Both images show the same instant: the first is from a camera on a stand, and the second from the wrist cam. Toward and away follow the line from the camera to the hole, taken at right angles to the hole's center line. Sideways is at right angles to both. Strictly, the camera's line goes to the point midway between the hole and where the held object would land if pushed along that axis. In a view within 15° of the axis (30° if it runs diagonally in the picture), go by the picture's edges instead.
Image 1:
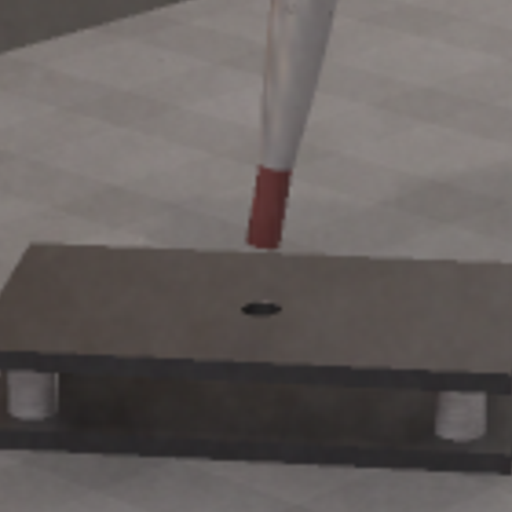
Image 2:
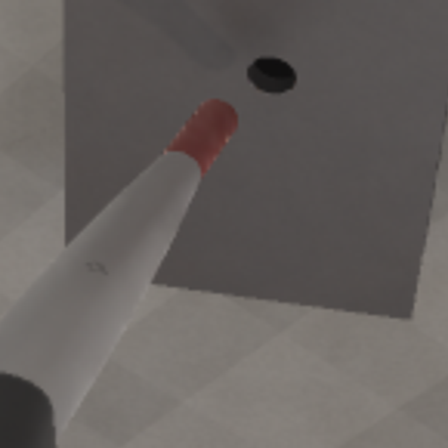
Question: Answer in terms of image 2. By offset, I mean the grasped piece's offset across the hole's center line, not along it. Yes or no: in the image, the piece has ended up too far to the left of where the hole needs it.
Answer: Yes

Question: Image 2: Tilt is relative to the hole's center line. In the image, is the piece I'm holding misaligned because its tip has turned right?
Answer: Yes

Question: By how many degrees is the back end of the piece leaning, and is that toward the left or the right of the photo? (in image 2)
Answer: 10°, toward the left.

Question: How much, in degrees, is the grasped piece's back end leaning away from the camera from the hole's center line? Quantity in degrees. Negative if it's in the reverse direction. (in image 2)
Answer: -8

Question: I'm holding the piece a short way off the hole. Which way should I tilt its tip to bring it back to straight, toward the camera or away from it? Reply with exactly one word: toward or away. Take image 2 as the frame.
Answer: toward
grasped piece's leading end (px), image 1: (262, 245)
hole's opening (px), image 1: (261, 309)
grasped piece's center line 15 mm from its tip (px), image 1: (286, 101)
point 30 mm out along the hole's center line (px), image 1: (257, 23)
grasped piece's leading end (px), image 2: (218, 117)
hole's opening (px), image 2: (271, 76)
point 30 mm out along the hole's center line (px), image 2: (179, 351)
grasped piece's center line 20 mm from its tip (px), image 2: (113, 260)
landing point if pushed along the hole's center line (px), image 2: (234, 72)
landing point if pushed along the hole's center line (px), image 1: (263, 298)

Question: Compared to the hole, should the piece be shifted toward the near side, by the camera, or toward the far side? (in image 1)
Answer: Toward the near side, 3 mm.

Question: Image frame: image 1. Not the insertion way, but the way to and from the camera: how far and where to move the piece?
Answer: 3 mm closer to the camera
